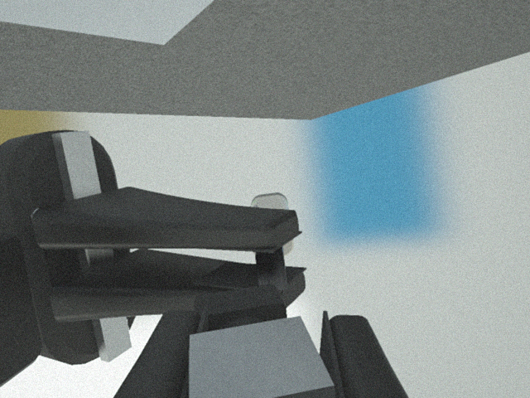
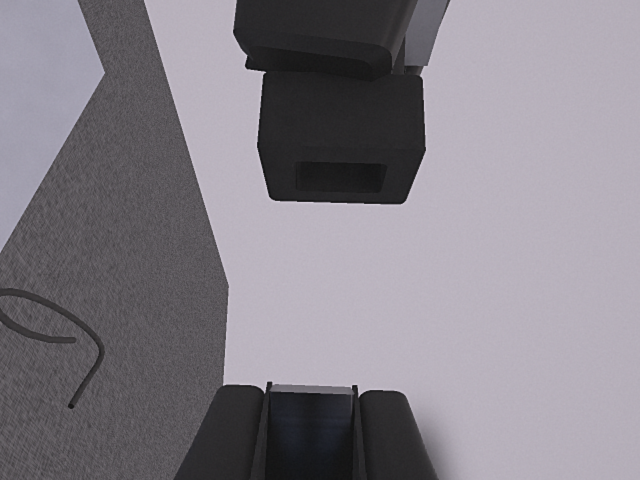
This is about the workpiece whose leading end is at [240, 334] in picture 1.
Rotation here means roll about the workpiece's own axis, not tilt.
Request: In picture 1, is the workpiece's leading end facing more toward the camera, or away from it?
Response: away

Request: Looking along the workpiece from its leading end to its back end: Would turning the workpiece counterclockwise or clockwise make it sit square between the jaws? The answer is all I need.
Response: counterclockwise

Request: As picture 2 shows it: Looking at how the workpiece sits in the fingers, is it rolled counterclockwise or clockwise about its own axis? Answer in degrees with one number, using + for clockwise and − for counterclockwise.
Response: 8
